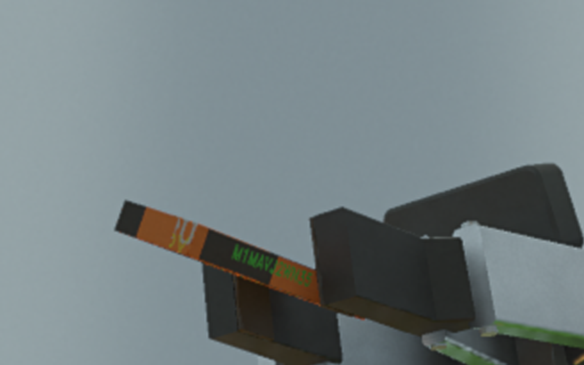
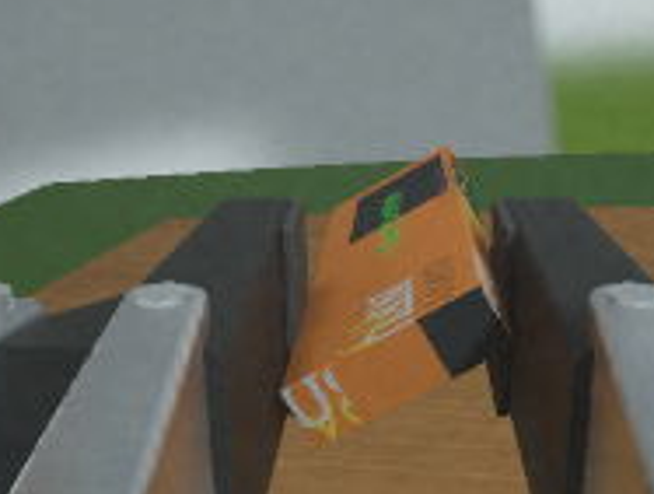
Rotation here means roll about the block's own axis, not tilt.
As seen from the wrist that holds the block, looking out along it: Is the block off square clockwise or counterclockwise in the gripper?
Counterclockwise
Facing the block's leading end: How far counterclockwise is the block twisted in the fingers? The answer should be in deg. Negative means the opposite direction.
-30
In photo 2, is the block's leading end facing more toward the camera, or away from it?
Away
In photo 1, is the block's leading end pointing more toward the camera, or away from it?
Toward
